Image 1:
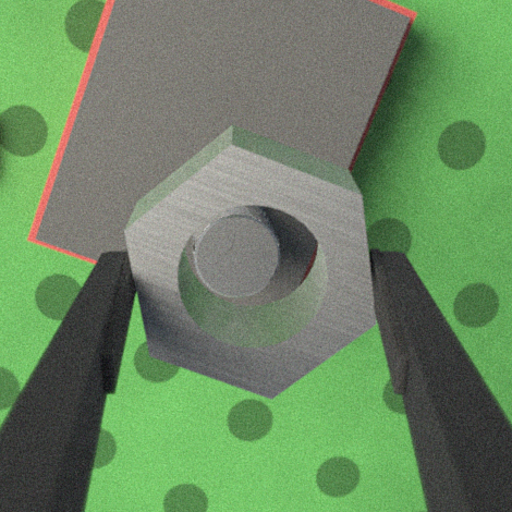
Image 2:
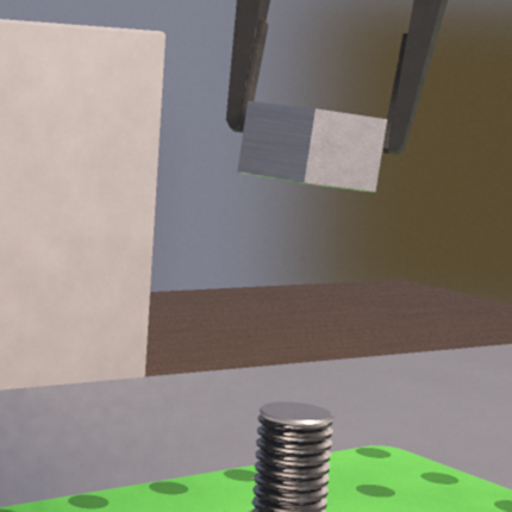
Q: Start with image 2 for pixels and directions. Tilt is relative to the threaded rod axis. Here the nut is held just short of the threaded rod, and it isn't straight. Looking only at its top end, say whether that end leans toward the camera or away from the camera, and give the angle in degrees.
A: Away from the camera, 2°

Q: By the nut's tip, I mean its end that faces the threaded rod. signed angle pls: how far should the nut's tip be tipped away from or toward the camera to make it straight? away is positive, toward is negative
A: +2°

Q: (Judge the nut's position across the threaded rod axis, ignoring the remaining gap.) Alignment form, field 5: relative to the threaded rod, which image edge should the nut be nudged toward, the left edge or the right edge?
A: Right edge

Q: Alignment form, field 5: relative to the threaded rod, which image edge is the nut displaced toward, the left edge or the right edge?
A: Left edge

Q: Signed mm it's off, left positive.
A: 1.6 mm

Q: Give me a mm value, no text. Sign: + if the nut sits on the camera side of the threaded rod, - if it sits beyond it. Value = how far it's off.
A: 17.2

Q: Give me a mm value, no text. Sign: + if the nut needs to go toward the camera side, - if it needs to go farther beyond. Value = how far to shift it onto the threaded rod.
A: -17.2

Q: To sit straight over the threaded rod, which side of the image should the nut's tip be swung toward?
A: Right

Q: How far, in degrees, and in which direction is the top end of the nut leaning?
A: 4° to the right

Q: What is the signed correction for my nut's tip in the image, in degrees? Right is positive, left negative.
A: 4°
